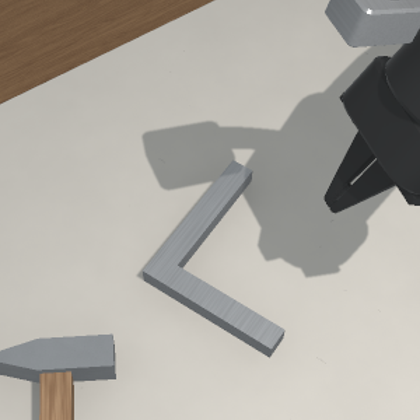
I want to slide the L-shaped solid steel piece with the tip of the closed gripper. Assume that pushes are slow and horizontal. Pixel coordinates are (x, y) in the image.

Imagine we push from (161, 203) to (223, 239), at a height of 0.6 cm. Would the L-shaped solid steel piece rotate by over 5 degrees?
Yes
